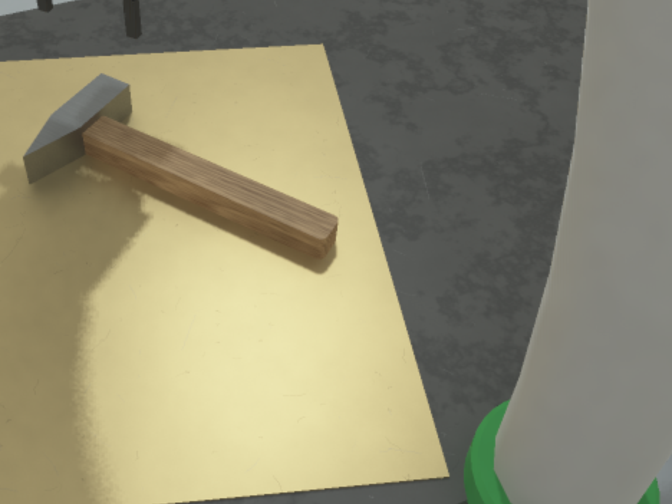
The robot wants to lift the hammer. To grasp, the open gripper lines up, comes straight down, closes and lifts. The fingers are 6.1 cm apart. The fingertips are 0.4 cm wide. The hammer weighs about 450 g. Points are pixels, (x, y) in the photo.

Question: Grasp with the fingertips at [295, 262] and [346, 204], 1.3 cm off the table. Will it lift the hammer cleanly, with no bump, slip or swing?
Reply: No.
